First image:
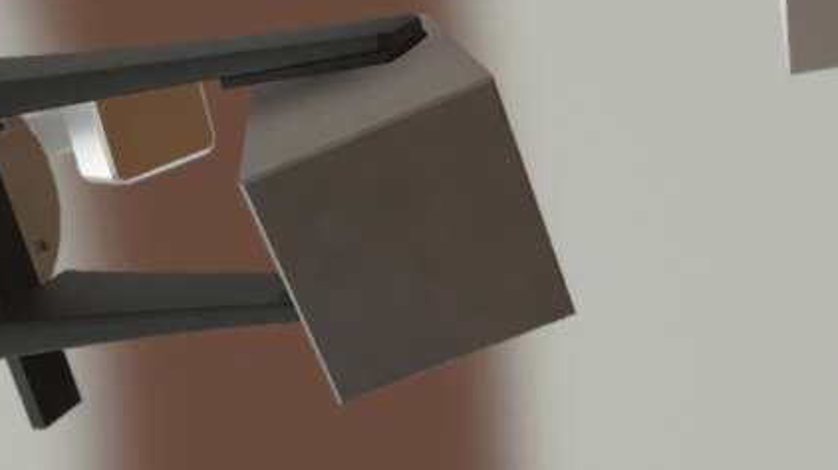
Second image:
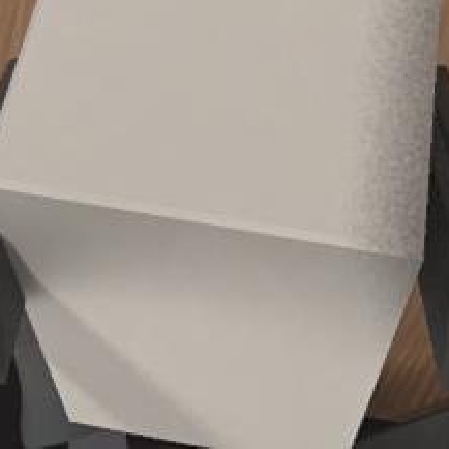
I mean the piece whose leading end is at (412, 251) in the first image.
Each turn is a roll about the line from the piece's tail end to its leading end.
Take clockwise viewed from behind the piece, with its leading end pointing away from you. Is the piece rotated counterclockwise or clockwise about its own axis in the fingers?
Clockwise

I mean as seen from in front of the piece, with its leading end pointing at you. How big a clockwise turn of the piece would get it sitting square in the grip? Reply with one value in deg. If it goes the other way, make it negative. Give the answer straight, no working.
9

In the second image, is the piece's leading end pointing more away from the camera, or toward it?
Away

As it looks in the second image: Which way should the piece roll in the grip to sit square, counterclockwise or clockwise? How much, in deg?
Counterclockwise, 9°

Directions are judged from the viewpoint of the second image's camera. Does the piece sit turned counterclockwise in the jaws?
No
